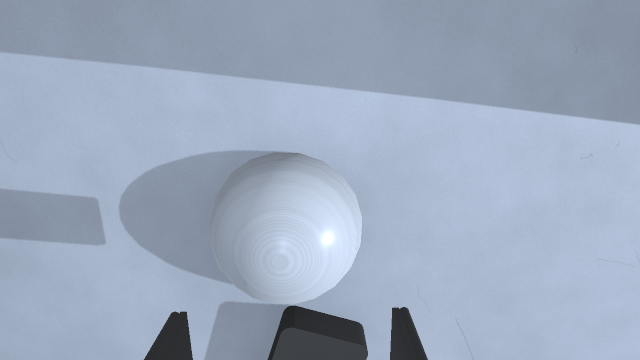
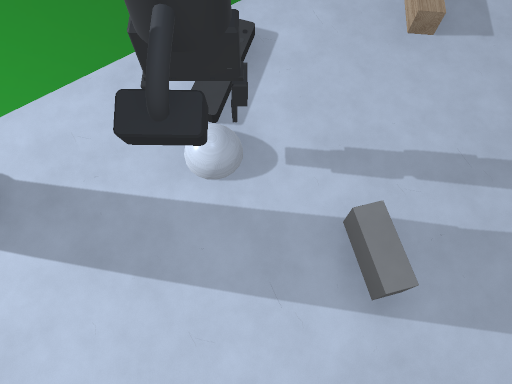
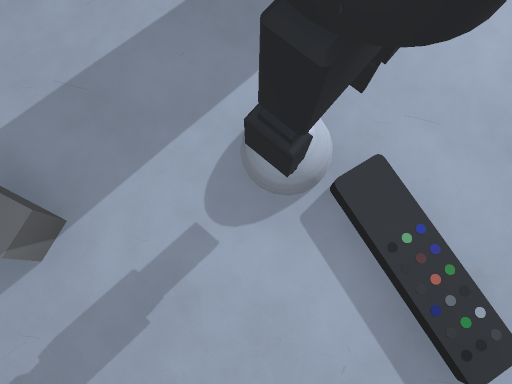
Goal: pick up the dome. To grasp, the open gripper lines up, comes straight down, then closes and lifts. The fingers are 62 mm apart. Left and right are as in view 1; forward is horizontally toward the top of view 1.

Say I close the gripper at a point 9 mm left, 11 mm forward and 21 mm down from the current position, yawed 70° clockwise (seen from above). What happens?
The fingers miss it, and close on air.
